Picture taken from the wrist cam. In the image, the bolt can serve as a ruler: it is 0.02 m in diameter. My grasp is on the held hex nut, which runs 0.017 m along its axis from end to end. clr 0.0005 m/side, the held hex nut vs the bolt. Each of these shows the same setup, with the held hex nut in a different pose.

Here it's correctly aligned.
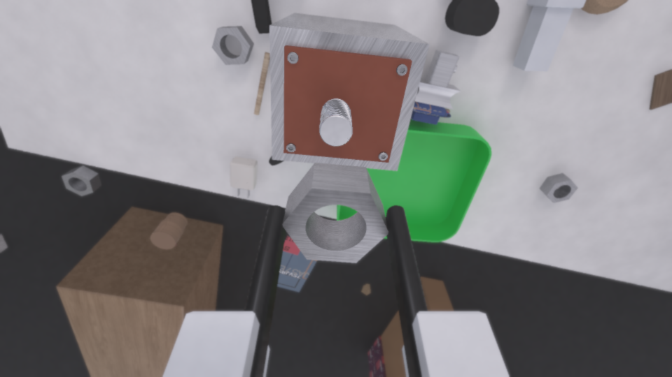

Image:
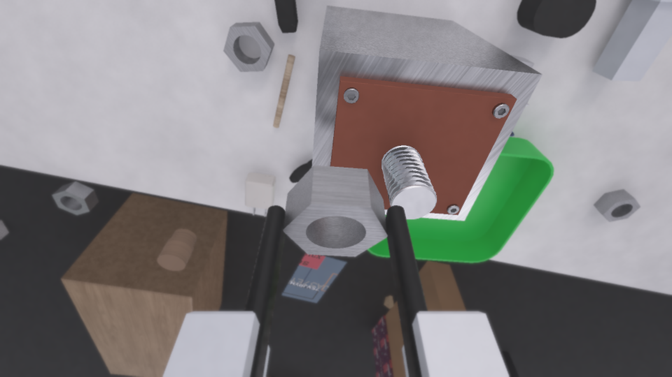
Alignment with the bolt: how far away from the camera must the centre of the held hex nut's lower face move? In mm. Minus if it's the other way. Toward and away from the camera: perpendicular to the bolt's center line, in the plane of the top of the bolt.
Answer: 16
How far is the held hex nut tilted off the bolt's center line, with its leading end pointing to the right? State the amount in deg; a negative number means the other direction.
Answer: 2
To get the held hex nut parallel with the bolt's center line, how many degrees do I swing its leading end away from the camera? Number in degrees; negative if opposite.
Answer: 10
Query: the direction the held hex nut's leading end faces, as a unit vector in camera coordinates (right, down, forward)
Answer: [0.00, -0.76, 0.65]

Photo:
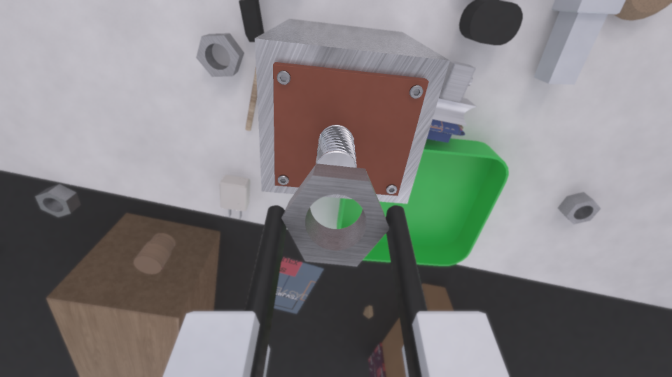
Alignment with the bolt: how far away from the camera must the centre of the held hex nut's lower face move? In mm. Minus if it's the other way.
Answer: 0
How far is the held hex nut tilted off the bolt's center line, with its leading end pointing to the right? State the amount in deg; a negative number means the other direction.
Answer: 1
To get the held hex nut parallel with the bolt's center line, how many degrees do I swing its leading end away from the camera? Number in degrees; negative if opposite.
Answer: -16
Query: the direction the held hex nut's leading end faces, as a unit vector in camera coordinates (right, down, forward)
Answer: [0.01, -0.31, 0.95]

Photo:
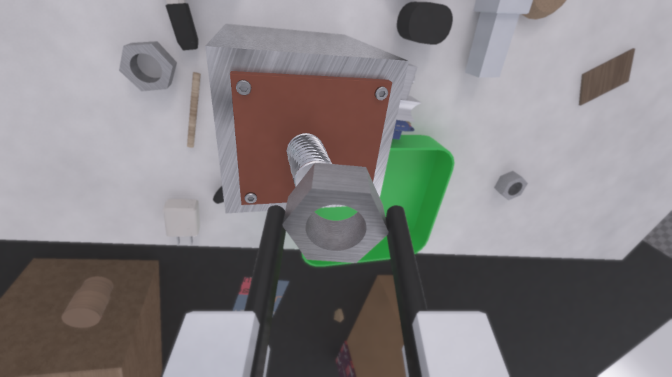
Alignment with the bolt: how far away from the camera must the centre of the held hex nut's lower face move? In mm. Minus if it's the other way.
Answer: 1
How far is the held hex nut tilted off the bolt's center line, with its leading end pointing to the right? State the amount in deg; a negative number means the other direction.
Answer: 13
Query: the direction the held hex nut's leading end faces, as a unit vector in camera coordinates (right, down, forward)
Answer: [0.00, -0.56, 0.83]

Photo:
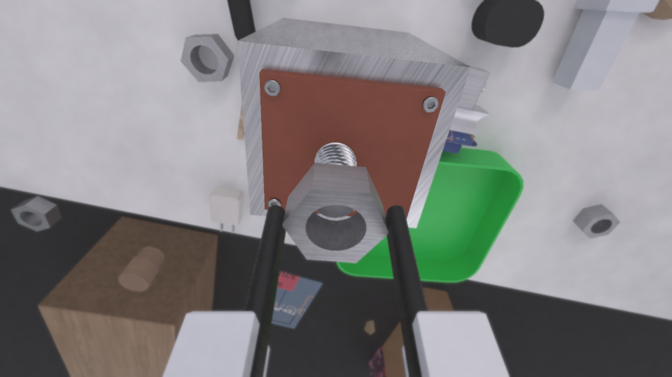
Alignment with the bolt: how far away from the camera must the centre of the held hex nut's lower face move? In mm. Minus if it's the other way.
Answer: 0
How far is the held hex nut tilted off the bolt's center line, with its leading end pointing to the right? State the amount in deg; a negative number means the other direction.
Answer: 0
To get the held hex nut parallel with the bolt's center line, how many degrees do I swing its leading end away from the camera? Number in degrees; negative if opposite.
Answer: 0
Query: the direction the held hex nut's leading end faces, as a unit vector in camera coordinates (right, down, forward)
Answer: [0.00, -0.56, 0.83]
